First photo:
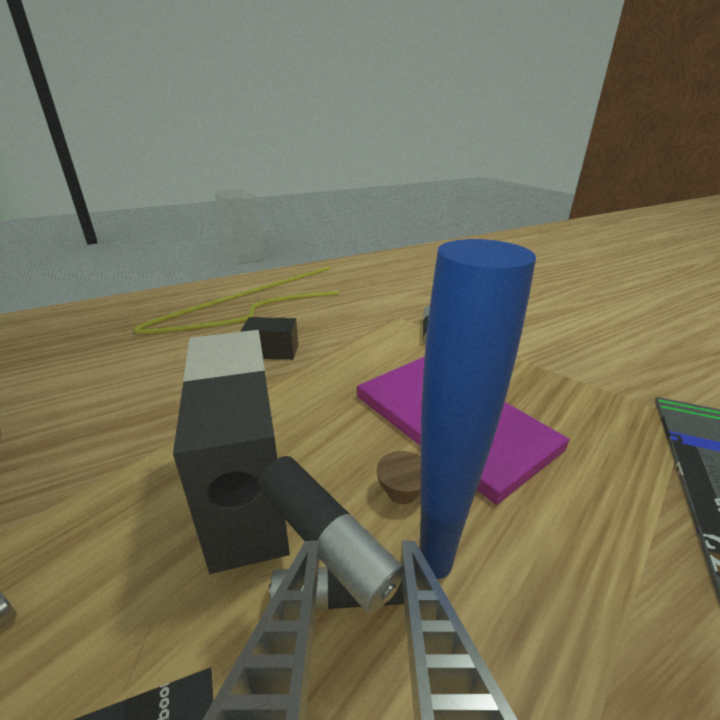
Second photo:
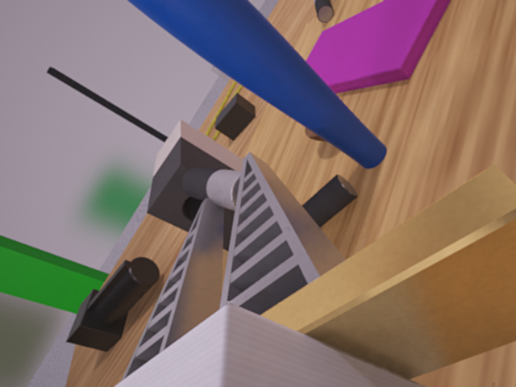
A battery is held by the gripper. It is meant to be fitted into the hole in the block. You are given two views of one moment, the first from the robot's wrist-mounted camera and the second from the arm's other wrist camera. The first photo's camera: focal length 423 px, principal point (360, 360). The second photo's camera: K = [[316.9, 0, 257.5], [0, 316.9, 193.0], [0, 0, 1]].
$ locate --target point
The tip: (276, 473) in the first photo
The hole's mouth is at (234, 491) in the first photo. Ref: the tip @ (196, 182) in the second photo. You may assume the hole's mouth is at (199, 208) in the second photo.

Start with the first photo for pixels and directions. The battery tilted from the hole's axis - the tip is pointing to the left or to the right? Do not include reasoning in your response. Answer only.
left
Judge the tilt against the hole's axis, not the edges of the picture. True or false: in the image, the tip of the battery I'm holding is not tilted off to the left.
False
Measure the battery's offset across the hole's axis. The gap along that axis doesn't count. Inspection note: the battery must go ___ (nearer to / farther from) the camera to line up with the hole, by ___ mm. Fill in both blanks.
Farther from, 13 mm
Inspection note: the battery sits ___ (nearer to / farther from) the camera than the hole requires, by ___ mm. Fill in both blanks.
Nearer to, 13 mm
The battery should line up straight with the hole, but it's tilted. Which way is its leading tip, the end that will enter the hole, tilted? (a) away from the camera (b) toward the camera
b
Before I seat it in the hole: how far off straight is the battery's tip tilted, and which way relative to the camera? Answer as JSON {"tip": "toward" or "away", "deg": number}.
{"tip": "toward", "deg": 2.9}
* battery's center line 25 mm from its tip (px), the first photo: (325, 525)
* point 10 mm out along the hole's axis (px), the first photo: (234, 514)
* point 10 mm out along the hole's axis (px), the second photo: (200, 219)
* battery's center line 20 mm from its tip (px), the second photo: (214, 186)
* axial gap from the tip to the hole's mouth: 7 mm
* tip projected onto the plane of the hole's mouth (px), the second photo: (196, 175)
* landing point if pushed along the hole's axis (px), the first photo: (274, 457)
